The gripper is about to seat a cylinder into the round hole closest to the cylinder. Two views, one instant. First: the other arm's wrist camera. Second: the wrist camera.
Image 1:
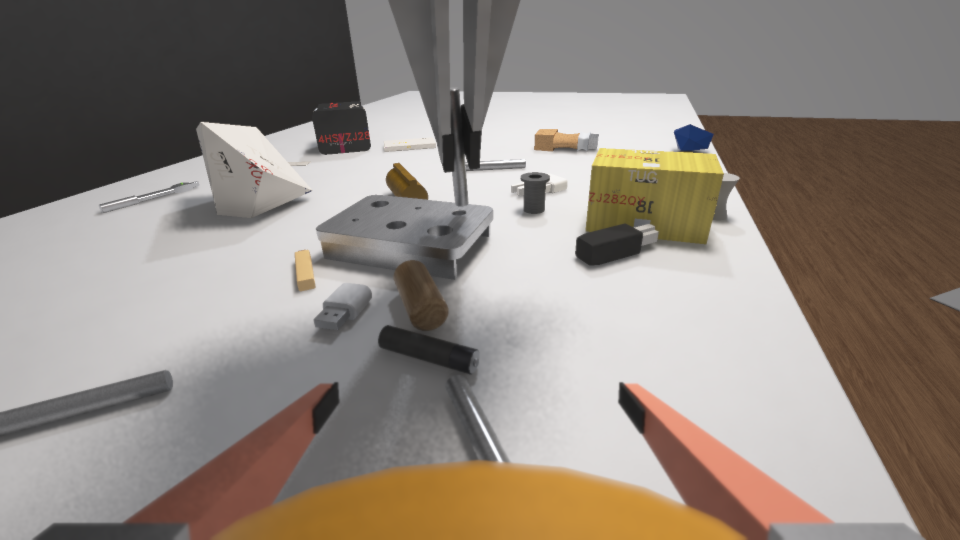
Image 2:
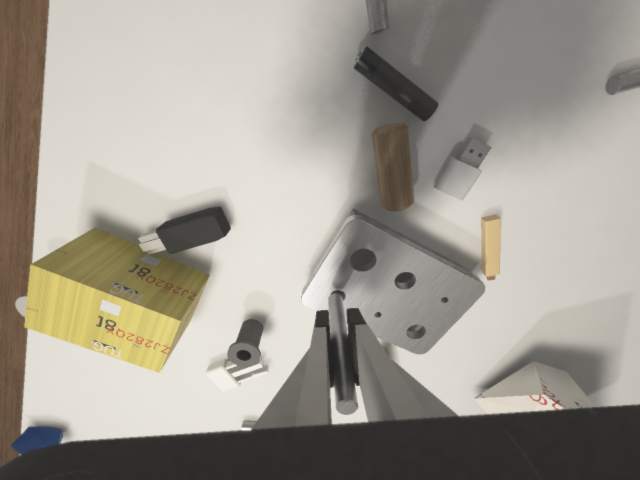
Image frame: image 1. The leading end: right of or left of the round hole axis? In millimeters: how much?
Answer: Right, 2.2 mm
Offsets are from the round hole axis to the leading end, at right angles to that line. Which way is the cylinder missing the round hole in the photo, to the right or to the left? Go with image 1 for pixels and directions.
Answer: It's missing it to the right.
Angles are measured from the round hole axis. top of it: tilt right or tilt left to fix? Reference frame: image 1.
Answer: right
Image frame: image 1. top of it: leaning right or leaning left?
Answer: left
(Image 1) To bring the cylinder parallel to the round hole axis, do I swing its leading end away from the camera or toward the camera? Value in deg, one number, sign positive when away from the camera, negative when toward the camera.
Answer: -0.5
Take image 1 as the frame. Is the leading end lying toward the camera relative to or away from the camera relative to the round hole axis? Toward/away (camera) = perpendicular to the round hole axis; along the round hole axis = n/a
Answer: Toward
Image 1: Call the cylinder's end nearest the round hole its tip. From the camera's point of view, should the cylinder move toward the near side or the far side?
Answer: Toward the far side.
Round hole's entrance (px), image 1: (458, 212)
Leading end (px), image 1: (461, 204)
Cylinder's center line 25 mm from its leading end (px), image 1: (458, 164)
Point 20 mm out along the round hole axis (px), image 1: (457, 182)
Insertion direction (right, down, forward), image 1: [0.03, 0.87, 0.49]
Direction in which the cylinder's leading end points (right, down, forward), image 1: [0.07, 0.86, 0.50]
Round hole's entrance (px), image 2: (337, 296)
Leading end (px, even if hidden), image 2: (335, 299)
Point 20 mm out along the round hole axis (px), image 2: (339, 319)
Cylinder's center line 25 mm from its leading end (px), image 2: (338, 329)
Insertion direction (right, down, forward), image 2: [0.02, -0.44, 0.90]
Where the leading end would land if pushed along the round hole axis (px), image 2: (334, 292)
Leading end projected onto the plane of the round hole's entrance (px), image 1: (462, 214)
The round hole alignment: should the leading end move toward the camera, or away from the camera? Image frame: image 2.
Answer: Away
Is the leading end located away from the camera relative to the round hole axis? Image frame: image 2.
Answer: No
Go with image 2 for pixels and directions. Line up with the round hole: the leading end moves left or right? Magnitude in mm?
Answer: Right, 1.7 mm
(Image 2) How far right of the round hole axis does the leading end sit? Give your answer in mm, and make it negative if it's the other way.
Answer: -1.7
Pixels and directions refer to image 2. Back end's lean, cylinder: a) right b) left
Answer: a
